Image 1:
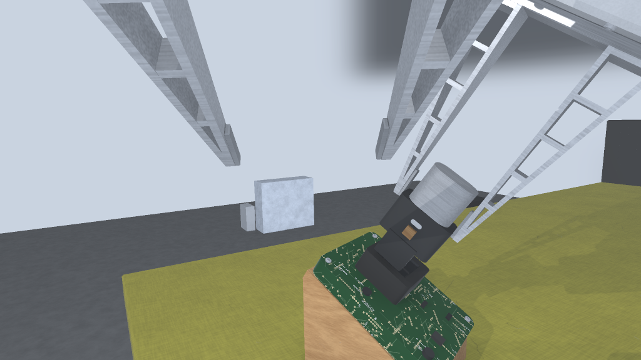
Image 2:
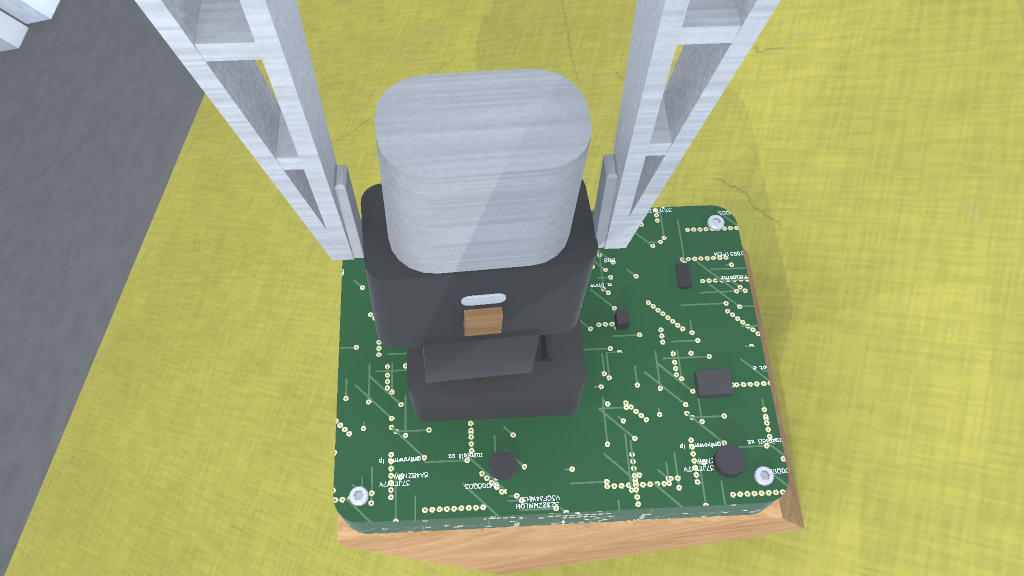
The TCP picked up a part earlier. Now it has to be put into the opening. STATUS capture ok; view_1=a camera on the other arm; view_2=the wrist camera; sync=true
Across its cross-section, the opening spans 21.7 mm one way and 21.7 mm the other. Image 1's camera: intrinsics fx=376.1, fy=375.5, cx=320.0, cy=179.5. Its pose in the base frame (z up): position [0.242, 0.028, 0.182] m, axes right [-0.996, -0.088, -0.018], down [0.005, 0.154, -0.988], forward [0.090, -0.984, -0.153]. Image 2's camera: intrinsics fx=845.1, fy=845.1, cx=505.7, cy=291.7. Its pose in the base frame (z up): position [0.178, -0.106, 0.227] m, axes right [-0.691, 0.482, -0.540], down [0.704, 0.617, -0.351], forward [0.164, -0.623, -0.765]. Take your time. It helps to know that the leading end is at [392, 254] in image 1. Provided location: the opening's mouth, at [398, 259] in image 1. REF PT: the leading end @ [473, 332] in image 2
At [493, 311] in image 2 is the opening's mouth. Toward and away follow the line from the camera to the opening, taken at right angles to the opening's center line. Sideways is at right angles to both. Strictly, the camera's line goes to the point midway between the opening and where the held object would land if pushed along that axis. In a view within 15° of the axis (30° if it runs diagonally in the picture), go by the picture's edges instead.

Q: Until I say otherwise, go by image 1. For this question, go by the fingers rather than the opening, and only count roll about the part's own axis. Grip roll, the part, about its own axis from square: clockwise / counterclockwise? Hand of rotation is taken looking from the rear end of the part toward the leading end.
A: Counterclockwise
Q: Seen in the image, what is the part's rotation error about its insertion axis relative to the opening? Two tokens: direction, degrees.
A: anticlockwise 4
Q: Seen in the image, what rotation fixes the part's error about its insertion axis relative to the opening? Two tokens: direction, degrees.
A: clockwise 4
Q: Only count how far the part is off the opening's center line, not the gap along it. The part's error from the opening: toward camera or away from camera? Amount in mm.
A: Toward camera, 4.9 mm.
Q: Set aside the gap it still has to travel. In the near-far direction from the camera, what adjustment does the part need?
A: Move it farther from the camera.
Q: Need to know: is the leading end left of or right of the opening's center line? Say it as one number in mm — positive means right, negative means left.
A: -5.2
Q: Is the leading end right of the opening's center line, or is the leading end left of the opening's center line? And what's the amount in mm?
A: 5.2 mm left
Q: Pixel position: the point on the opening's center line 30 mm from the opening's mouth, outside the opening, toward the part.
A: [423, 226]
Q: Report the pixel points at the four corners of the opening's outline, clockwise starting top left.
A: [379, 253], [393, 244], [417, 265], [404, 276]
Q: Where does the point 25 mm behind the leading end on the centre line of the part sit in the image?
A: [414, 228]
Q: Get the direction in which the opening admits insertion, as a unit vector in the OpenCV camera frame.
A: [-0.43, 0.78, 0.45]
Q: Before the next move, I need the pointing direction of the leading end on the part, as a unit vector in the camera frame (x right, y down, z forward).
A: [-0.48, 0.76, 0.44]
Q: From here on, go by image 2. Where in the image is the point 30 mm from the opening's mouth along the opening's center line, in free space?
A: [492, 240]
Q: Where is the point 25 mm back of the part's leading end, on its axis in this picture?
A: [476, 271]
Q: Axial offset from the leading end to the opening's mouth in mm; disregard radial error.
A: 2.6 mm
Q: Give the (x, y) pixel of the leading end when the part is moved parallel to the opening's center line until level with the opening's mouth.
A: [473, 337]
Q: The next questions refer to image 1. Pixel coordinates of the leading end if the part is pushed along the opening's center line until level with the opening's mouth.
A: [390, 257]
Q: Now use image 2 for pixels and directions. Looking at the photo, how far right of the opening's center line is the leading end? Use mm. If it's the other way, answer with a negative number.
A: -4.3
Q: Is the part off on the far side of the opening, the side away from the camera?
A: No
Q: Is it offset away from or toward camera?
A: Toward
